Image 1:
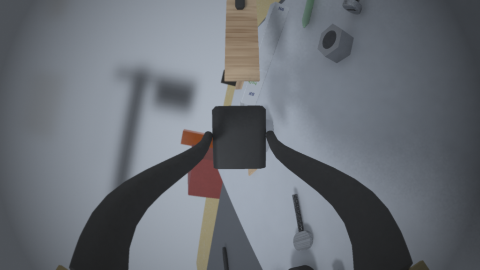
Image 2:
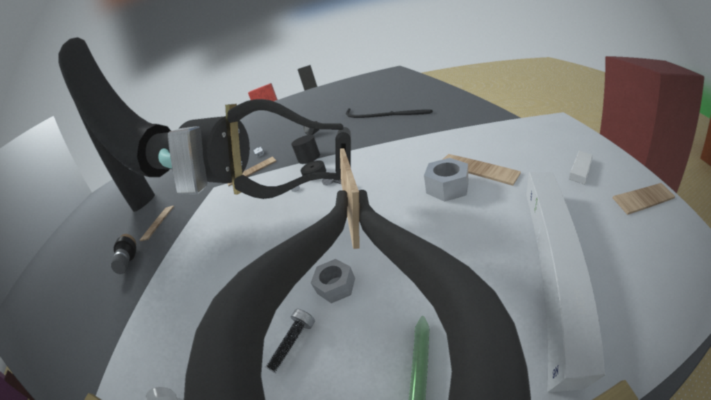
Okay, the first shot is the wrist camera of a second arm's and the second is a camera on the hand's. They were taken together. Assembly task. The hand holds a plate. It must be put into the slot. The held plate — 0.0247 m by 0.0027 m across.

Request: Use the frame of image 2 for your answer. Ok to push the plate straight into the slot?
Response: No. Tilt the plate's tail end 5° left, pivoting on its tip. Then push it straight in.
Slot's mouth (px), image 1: (242, 105)
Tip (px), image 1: (242, 80)
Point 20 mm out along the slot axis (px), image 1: (241, 78)
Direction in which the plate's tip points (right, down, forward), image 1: [0.01, 1.00, 0.01]
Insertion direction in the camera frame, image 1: [0.01, 1.00, 0.09]
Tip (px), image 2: (342, 166)
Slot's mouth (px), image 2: (343, 160)
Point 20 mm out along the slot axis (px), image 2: (342, 166)
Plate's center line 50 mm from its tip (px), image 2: (348, 189)
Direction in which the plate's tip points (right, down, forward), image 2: [-0.10, -0.36, 0.93]
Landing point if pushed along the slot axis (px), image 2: (343, 160)
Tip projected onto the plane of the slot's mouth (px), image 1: (242, 105)
